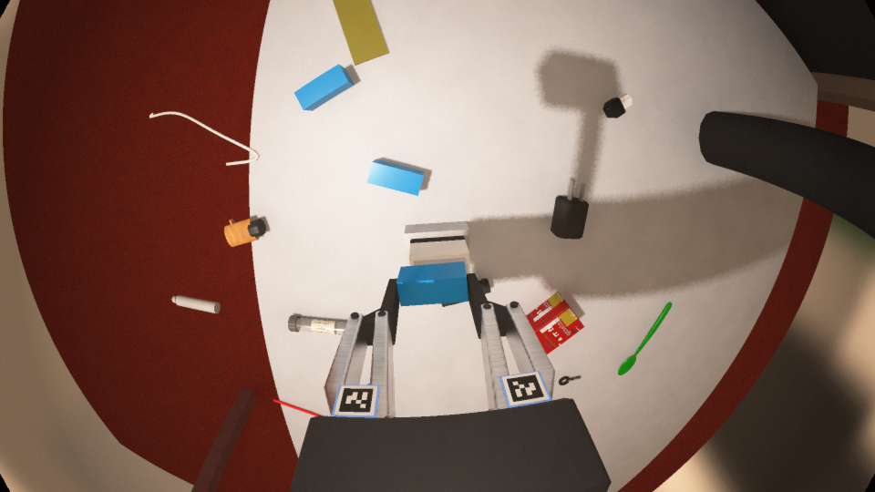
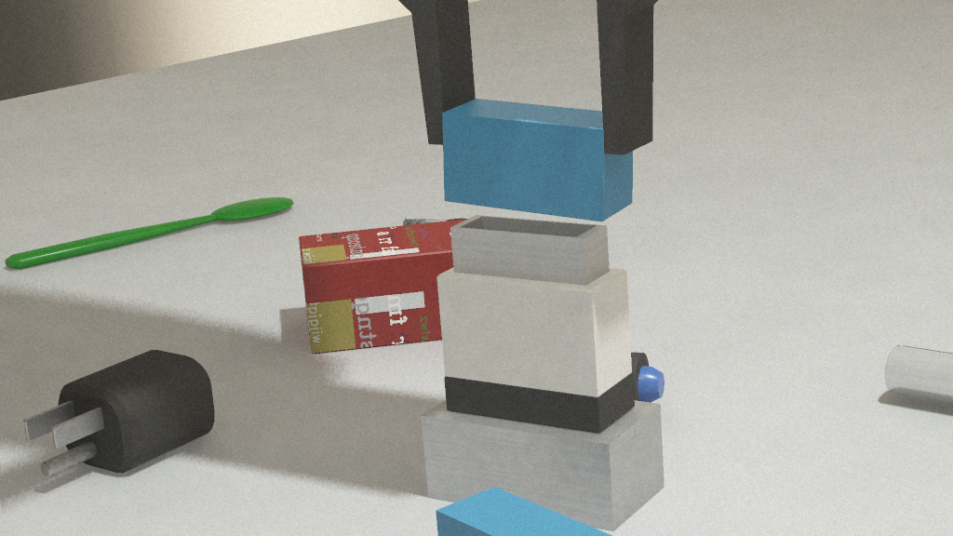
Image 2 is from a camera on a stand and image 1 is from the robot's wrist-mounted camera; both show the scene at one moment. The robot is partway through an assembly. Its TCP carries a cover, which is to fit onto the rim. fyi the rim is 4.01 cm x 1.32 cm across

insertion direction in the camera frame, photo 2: [0.07, 0.96, 0.28]
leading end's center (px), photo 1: (433, 275)
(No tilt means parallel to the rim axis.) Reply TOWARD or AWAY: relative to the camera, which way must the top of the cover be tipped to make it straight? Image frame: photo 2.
AWAY
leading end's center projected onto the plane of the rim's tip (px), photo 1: (433, 270)
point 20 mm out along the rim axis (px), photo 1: (442, 287)
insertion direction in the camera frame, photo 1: [-0.05, -0.38, 0.92]
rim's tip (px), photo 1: (441, 274)
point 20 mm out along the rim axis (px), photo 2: (522, 152)
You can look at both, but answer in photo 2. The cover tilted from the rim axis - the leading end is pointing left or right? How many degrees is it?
3° left
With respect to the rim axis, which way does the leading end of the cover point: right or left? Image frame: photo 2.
left
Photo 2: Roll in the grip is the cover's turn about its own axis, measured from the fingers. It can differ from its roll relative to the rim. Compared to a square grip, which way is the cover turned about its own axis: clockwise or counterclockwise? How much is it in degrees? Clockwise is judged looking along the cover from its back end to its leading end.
3° counterclockwise
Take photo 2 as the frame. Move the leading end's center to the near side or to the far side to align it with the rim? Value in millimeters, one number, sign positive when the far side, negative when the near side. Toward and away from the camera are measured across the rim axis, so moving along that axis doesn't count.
6
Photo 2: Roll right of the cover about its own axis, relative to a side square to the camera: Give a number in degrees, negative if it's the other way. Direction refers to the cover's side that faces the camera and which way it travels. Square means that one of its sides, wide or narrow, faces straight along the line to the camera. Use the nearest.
-26
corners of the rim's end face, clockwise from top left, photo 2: (450, 227), (476, 215), (606, 225), (583, 238)
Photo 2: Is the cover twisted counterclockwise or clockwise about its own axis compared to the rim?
counterclockwise
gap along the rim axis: 8 mm
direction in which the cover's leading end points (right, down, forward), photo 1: [0.02, -0.38, 0.92]
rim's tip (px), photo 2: (527, 226)
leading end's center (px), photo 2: (537, 202)
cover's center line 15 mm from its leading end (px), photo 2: (537, 146)
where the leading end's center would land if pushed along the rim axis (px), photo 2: (539, 231)
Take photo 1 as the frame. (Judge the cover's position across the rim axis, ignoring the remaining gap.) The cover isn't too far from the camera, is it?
No, it isn't.
